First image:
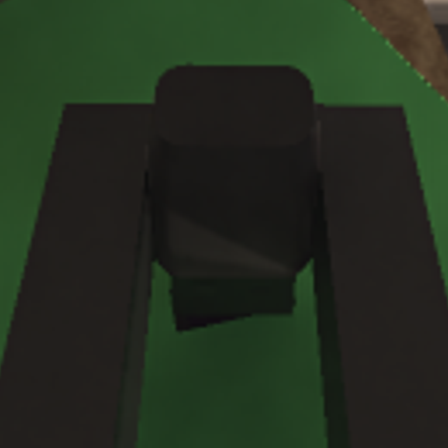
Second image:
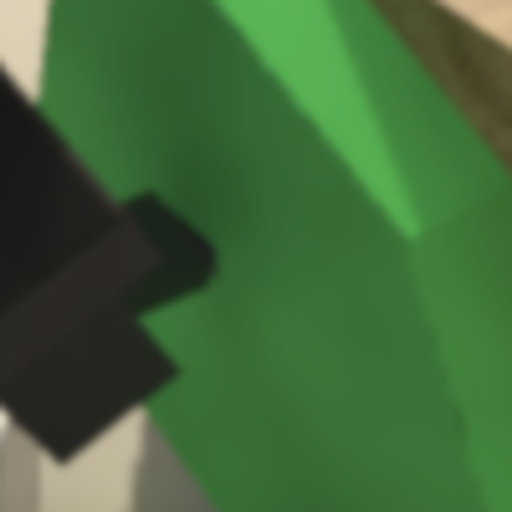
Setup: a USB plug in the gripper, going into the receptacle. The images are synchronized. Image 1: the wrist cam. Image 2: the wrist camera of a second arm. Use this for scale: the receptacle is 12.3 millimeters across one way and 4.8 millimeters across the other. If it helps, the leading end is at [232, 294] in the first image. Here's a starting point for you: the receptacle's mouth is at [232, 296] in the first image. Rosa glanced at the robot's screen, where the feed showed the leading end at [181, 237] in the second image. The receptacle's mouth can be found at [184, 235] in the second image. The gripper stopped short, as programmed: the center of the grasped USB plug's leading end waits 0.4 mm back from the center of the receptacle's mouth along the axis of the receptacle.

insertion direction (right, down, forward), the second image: [0.75, -0.43, 0.50]
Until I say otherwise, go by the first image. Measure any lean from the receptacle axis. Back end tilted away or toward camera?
toward
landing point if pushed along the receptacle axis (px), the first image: [232, 296]
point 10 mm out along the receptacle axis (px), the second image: [105, 275]
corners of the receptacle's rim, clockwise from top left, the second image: [150, 191], [215, 246], [219, 280], [155, 225]
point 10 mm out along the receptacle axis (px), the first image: [229, 244]
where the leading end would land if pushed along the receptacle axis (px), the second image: [184, 235]
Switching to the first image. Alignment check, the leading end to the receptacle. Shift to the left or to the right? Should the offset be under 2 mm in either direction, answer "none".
none
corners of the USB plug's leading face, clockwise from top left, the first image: [173, 272], [291, 272], [293, 317], [172, 316]
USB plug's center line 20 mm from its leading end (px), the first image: [233, 192]
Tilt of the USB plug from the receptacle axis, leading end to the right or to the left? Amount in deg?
left, 1°
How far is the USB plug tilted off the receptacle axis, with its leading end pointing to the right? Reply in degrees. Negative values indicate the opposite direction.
-1
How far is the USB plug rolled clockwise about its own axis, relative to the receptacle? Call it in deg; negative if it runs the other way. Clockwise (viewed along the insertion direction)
12
